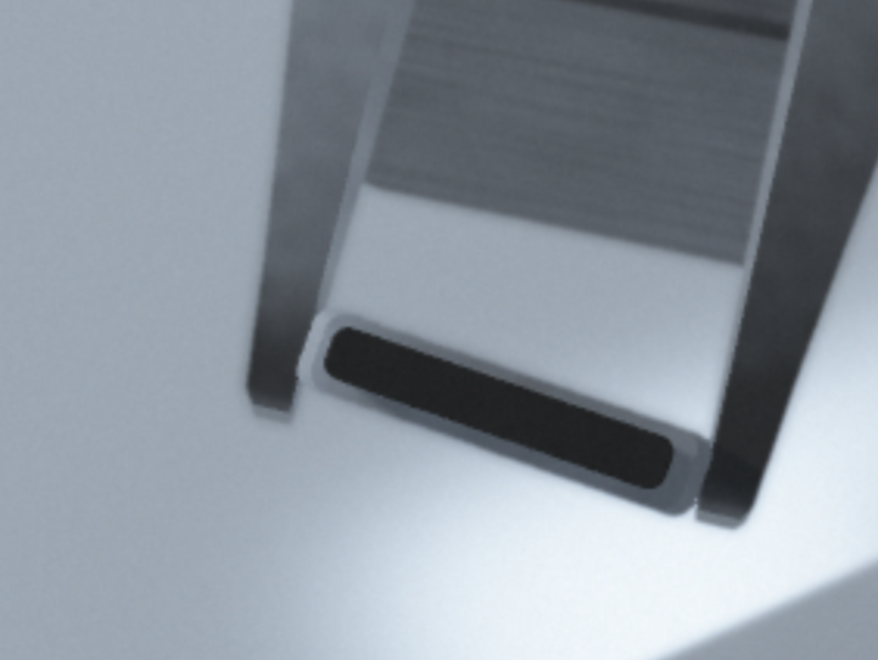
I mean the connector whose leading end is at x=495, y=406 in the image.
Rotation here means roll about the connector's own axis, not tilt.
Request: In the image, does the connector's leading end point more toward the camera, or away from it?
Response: toward
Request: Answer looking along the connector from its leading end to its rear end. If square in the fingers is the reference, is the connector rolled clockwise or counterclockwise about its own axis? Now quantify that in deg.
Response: 6° clockwise
